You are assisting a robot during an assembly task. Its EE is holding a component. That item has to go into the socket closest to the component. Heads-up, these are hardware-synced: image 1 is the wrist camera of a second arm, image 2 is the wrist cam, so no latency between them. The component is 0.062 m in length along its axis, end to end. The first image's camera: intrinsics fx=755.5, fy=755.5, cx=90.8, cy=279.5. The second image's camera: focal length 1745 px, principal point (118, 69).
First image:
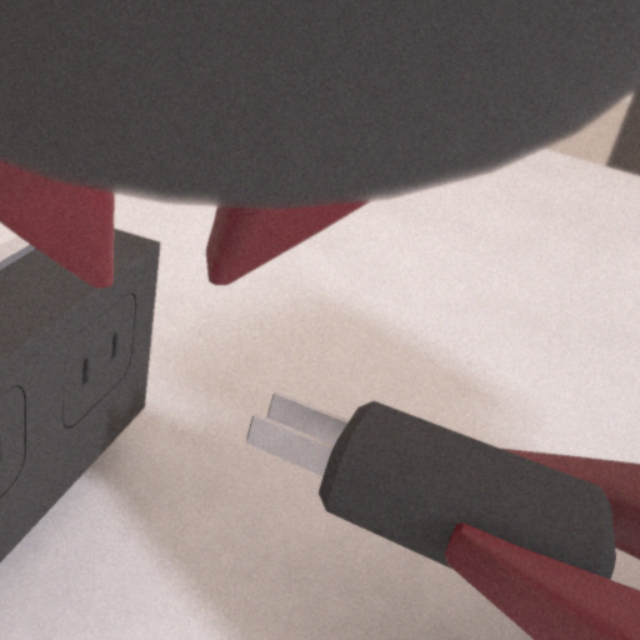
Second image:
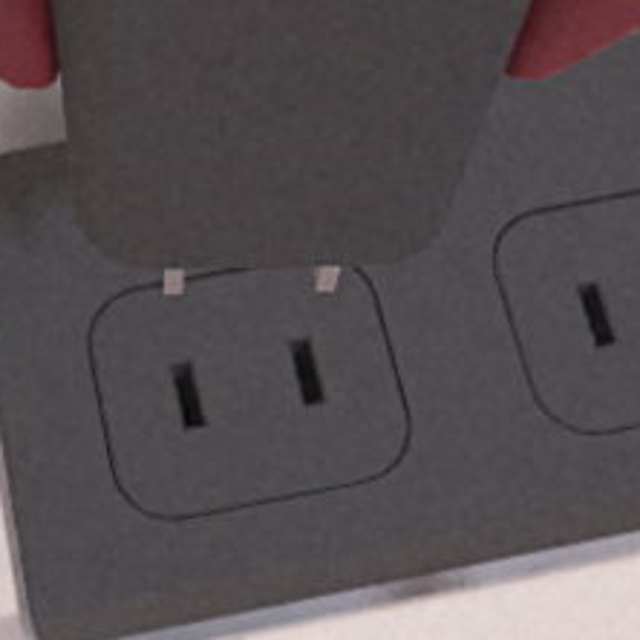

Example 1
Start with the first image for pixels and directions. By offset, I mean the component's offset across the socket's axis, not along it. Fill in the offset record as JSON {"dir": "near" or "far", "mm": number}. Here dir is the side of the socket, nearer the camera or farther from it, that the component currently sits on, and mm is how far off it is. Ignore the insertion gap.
{"dir": "far", "mm": 1.3}
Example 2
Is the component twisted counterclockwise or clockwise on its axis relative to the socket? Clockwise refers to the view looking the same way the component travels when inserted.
clockwise
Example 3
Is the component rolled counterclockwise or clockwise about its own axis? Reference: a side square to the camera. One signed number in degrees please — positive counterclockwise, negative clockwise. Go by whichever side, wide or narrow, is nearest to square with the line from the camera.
28.0
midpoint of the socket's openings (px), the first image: (101, 358)
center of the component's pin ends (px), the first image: (260, 415)
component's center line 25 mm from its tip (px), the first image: (382, 466)
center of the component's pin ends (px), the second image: (247, 259)
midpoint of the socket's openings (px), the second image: (247, 381)
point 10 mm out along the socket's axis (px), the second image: (251, 353)
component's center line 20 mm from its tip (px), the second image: (260, 159)
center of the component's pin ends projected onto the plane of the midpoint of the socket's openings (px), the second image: (231, 385)
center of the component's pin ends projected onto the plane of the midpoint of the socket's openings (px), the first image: (104, 355)
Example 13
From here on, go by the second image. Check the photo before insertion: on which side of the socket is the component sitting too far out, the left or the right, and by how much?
The left, 1.6 mm
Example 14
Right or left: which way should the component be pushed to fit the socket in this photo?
It should be pushed to the right.
